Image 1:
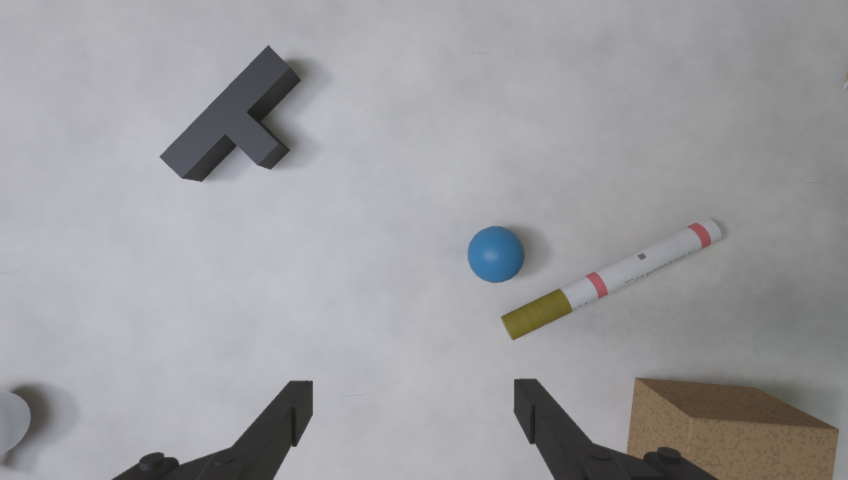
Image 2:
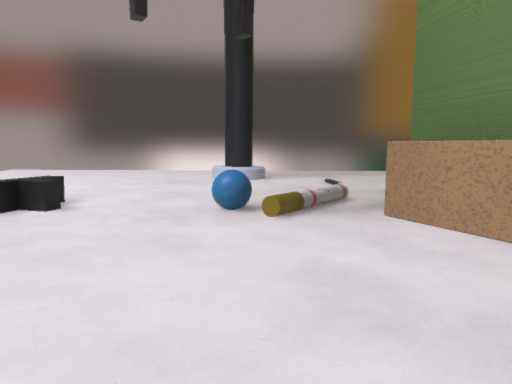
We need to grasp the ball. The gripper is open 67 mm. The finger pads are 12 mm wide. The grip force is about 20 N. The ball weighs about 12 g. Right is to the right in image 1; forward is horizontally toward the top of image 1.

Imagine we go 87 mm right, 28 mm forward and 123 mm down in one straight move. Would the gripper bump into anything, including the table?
Yes
